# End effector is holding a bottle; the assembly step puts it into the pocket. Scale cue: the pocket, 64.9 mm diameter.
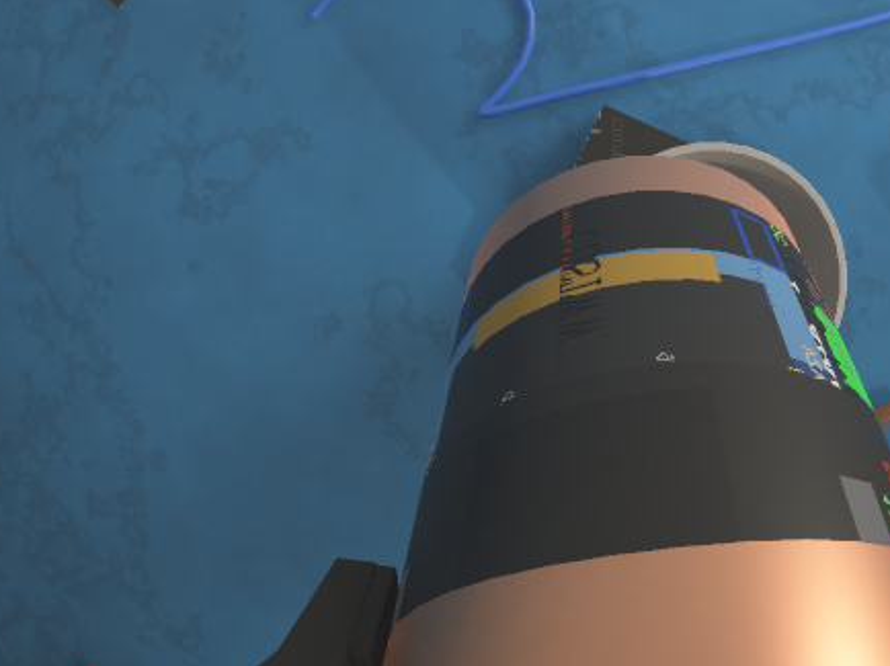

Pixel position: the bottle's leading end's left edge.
(480, 294)
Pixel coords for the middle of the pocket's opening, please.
(712, 289)
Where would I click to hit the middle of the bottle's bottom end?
(635, 297)
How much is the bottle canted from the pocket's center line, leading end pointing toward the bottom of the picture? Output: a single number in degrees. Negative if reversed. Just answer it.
-32
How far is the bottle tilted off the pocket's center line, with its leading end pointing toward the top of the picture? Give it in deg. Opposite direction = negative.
32
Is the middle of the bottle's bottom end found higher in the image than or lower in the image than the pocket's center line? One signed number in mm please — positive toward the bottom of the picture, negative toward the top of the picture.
-1.9
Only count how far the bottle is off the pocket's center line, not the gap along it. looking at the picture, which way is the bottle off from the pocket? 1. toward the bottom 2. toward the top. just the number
2
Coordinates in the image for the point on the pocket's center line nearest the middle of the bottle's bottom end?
(741, 301)
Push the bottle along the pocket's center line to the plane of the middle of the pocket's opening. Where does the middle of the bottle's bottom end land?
(621, 284)
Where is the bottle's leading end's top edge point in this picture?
(641, 160)
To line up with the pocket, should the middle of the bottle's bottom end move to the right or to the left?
Right
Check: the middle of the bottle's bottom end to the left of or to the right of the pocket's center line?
Left
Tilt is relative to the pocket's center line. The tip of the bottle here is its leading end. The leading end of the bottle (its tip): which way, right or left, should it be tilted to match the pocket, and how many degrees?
Left, 2°
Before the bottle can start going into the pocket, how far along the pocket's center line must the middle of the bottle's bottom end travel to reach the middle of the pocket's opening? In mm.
Unclear from nearly end-on: roughly 21 to 38 mm. A look from the side would settle it.
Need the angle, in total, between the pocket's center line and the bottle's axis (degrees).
32
